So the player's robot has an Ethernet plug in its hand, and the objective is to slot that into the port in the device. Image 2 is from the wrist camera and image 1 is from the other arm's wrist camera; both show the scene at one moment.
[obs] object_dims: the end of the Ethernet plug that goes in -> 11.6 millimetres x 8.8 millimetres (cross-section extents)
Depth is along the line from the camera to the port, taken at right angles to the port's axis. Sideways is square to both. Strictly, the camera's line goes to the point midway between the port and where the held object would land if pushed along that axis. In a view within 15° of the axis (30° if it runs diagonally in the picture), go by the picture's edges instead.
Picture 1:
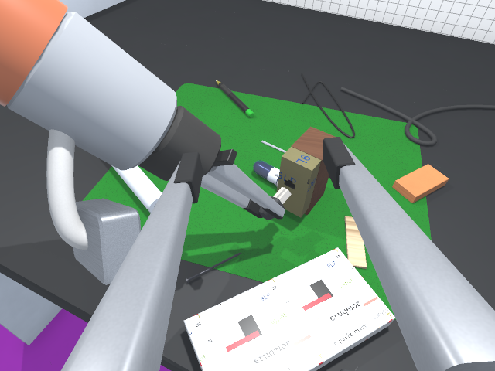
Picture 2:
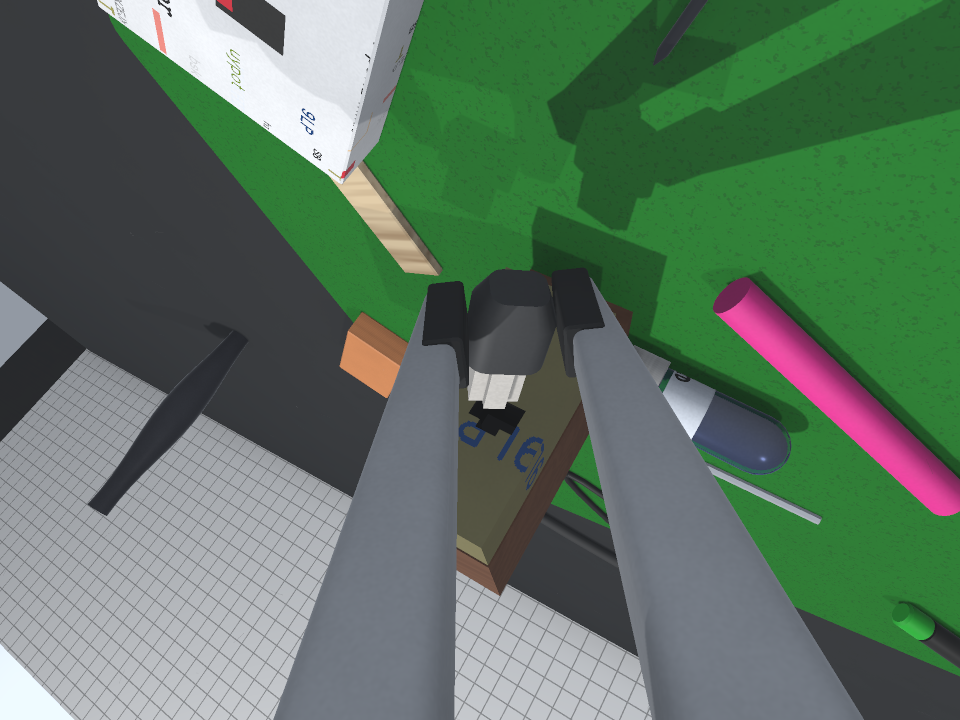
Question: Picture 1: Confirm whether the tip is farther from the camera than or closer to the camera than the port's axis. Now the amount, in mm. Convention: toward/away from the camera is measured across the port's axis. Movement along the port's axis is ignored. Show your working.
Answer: Picture 1: tip at [286, 191], port at [289, 184]
Picture 2: tip at [491, 390], port at [497, 412]
Let g be the gap along the axis, d the offset away from picture 1's camera, and s the offset to the right in picture 1
s ≈ 1.7 mm
In picture 1 it looks 7.2 mm out along the axis: 0.76 g + 0.65 d = 7.2
In picture 2 it looks -0.3 mm across the axis (right is positive): 0.87 d - 0.49 s = -0.3
Solving: g = 8.9 mm, d = 0.6 mm
=> 0.6 mm farther
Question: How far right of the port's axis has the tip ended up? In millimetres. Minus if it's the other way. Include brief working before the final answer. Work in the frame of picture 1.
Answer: Tip at [286, 191], port at [289, 184]
Gap along the axis ≈ 8.9 mm
Pushed straight in, it lands at [290, 185]
Its miss has a component of 1.7 px right
Scale that way ≈ 0.99 px/mm
Offset = 1.7 / 0.99 = 1.7 mm
=> 1.7
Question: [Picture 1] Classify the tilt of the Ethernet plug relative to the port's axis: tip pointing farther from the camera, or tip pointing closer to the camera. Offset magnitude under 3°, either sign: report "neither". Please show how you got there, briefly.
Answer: If it were straight, the Ethernet plug would be seen about 51° from end-on
It's seen about 68° from end-on
Its tail end leans 68 - 51 = 17° farther from the camera, so its tip points closer to the camera
=> closer
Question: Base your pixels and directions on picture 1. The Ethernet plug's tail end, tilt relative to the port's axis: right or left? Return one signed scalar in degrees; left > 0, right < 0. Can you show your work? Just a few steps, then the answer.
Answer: Tip at [286, 191]
30 mm back along its center line: [267, 212]
If it were straight, that would be at [269, 209]
The difference has a component of 0.1 px left
At about 1.05 px/mm, that's 0.1 / 1.05 = 0.1 mm
Its tail end leans asin(0.1 / 30) = 0° that way
=> 0
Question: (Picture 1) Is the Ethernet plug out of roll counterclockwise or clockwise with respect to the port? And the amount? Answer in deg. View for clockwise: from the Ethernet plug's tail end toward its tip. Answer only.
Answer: 34° counterclockwise
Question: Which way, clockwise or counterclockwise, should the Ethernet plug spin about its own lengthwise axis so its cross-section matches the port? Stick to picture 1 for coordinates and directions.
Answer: clockwise
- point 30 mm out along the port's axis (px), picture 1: [273, 202]
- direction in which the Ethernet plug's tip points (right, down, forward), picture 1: [0.65, -0.69, 0.31]
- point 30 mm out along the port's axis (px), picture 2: [486, 353]
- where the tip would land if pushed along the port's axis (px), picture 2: [494, 405]
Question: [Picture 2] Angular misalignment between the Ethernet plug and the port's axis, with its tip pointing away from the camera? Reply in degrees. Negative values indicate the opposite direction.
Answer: -8
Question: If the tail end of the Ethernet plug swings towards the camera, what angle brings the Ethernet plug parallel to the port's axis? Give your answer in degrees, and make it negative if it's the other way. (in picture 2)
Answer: 8
